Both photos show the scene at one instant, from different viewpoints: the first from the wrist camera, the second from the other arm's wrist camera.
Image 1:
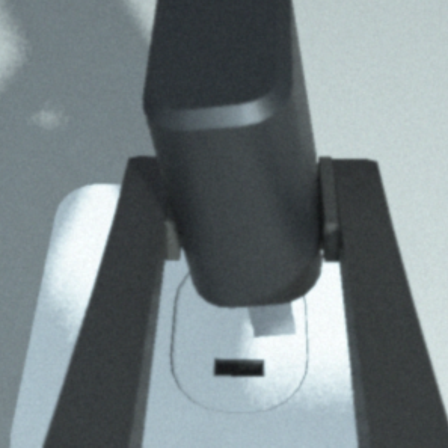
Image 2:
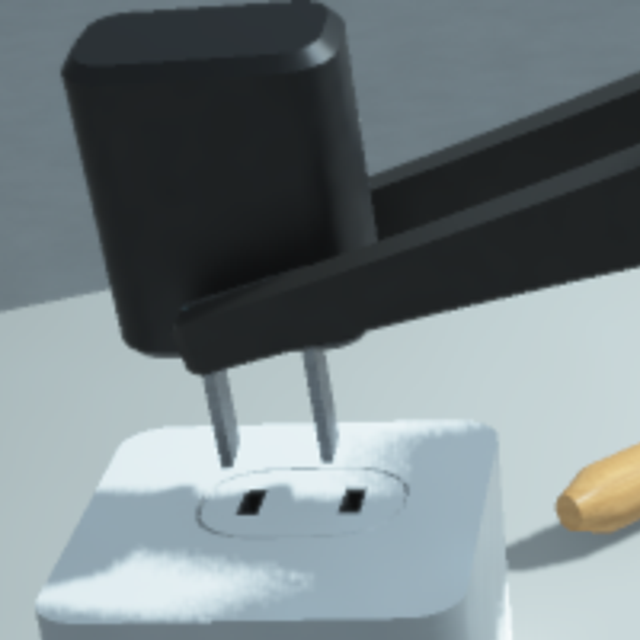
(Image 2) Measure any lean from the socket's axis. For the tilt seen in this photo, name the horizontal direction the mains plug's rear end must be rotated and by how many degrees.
Right, 3.4°

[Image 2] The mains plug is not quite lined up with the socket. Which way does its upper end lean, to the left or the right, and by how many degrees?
To the left, 3.4°

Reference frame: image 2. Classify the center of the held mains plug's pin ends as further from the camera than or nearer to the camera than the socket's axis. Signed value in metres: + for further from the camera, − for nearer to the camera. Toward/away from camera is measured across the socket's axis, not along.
0.0060

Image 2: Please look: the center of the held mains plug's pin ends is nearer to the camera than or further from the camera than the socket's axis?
further

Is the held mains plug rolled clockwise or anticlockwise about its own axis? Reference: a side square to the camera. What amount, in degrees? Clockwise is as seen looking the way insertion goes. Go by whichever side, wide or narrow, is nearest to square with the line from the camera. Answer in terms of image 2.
clockwise, 13.5°

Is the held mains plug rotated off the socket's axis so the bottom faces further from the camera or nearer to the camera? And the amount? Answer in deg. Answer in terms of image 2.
further, 8.1°
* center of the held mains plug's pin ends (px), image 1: [275, 295]
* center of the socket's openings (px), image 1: [239, 328]
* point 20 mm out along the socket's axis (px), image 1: [239, 249]
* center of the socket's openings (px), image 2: [302, 501]
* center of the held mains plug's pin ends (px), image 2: [281, 454]
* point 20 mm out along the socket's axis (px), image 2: [284, 349]
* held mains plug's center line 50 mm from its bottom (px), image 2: [209, 74]
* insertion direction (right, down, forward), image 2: [0.05, 0.86, 0.51]
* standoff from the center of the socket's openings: 0.0041 m
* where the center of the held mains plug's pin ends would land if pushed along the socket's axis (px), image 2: [284, 484]
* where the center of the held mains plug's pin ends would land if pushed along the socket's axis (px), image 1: [274, 311]

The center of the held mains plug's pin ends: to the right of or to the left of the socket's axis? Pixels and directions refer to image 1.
right

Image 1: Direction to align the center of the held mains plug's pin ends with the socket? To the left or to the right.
left
